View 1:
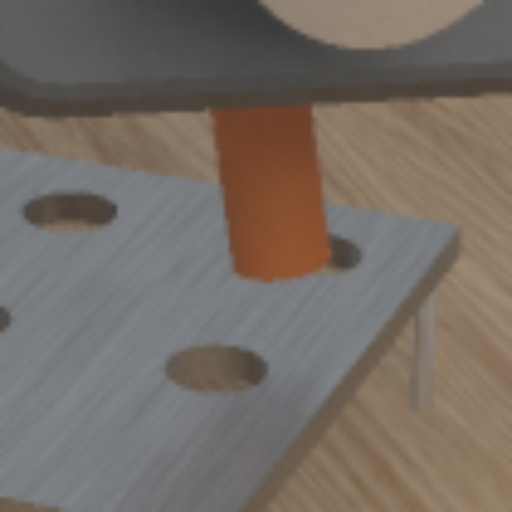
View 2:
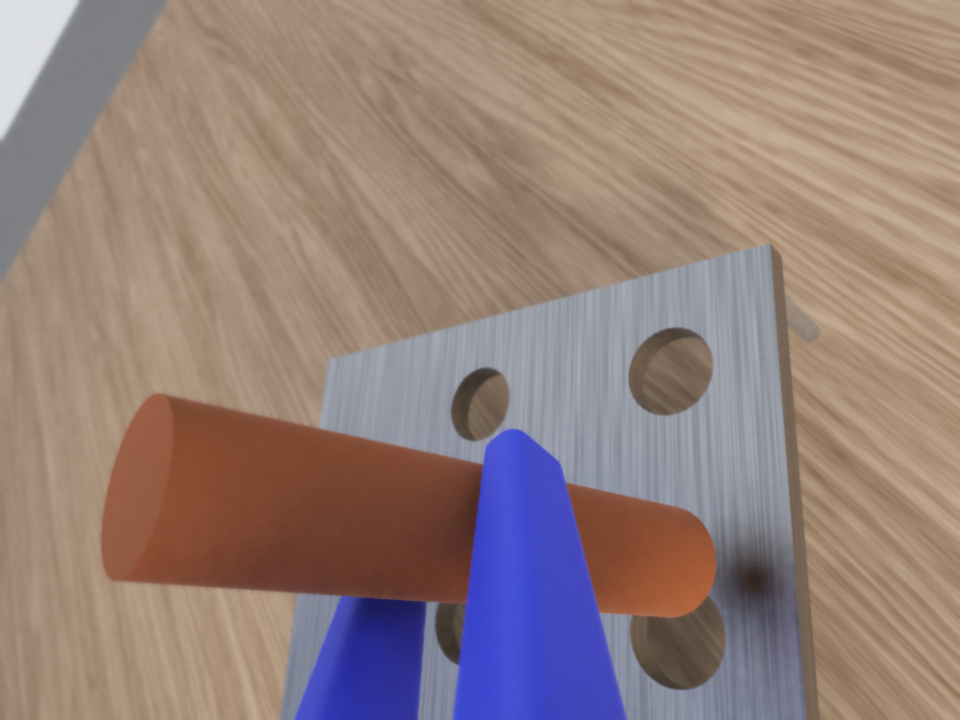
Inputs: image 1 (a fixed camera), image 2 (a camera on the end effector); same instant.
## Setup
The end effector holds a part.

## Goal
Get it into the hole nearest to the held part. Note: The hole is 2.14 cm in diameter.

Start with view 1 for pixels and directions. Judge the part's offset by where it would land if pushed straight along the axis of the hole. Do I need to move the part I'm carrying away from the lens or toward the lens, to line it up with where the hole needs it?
I need to move it toward the lens.
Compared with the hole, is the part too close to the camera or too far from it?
Too far
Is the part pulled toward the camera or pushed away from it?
pushed
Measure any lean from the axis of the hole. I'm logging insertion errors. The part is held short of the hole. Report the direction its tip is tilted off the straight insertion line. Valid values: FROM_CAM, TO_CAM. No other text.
TO_CAM
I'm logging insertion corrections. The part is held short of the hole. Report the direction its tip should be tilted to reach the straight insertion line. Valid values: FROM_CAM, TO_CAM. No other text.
FROM_CAM
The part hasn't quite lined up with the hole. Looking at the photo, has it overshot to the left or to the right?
It has overshot to the right.
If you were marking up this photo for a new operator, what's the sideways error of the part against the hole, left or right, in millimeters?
Right, 13 mm
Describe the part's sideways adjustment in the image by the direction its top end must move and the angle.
Right, 8°
